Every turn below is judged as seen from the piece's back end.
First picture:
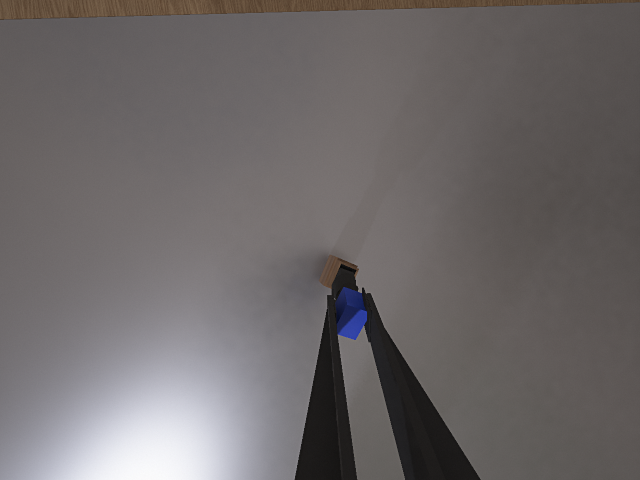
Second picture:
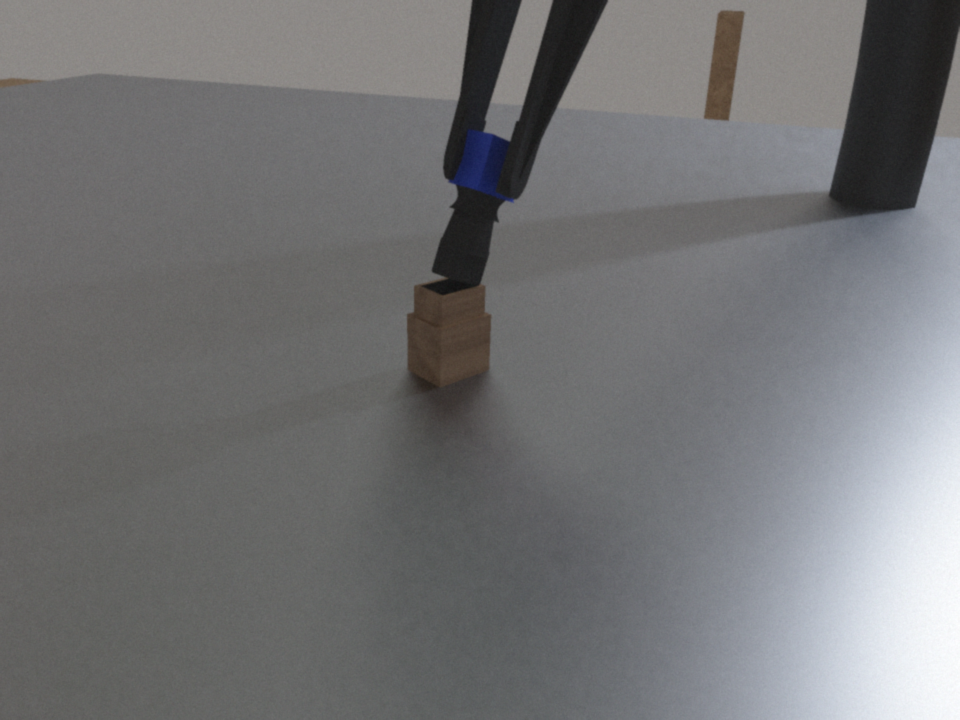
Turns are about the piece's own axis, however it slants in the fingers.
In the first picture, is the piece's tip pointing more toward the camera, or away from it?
away

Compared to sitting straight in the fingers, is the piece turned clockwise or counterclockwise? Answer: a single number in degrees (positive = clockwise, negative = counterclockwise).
25
